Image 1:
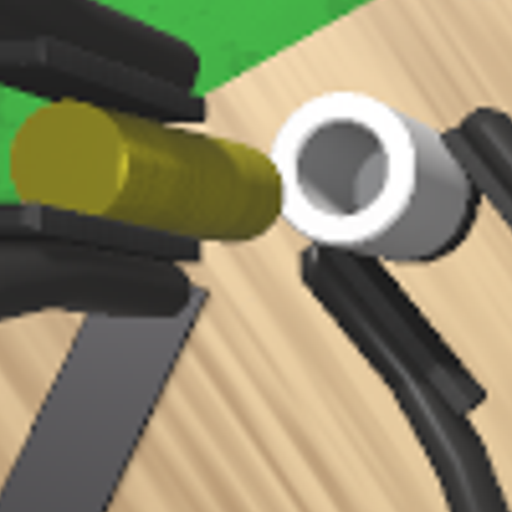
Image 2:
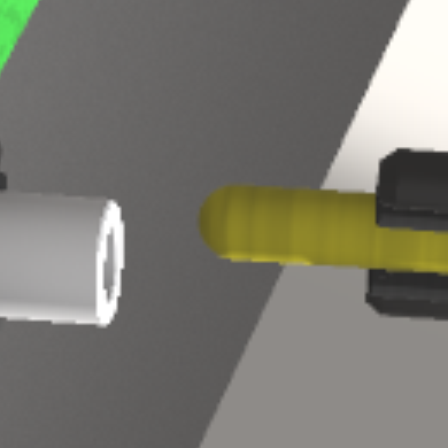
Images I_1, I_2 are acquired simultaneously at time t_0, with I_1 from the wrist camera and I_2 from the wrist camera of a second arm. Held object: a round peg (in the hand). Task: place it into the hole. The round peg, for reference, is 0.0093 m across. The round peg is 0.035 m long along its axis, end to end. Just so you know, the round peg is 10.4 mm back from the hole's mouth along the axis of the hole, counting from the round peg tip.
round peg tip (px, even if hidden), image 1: (252, 196)
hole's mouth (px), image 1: (340, 168)
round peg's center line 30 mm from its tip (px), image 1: (101, 168)
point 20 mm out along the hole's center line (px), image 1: (256, 137)
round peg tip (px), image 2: (198, 219)
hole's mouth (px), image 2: (111, 262)
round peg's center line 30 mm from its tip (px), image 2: (440, 235)
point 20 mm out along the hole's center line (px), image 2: (272, 275)
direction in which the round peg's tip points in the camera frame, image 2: [-1.00, -0.07, 0.03]
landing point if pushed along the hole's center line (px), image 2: (115, 213)
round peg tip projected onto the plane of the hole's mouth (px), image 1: (295, 209)

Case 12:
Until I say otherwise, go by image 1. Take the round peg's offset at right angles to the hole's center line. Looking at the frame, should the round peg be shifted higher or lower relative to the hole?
Higher

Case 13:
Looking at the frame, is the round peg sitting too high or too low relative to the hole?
Too low

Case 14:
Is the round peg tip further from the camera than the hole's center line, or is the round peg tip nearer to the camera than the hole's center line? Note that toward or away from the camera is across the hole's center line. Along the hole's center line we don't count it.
further

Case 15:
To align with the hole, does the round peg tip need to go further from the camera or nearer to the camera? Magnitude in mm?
nearer, 3 mm

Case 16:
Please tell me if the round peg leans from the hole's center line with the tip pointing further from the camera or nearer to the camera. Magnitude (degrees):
further, 3°

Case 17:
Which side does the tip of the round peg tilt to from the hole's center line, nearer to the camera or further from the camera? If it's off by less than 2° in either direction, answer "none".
further

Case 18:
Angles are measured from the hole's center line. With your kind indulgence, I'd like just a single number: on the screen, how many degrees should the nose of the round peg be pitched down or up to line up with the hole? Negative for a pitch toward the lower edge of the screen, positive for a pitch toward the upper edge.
-2°
